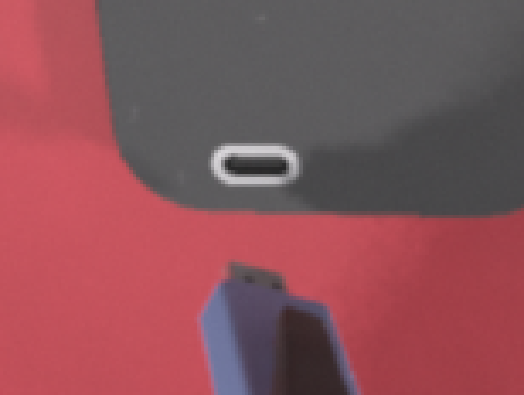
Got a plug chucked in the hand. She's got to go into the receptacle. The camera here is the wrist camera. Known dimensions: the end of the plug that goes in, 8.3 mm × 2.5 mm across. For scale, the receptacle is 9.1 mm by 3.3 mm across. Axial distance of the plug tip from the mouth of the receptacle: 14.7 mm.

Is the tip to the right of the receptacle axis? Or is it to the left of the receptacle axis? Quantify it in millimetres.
right, 3.7 mm
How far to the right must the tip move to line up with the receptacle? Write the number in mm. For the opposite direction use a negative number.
-3.7
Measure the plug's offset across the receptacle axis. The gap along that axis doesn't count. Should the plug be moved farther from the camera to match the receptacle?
No
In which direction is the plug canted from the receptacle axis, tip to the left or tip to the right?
left
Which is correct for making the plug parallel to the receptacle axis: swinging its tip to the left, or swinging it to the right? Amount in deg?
right, 19.6 deg
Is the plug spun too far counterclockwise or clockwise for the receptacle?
Clockwise
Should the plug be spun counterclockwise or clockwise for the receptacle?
Counterclockwise
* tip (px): [253, 273]
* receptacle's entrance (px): [255, 165]
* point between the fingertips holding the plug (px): [276, 351]
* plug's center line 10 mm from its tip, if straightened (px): [238, 325]
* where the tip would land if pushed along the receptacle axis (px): [272, 208]
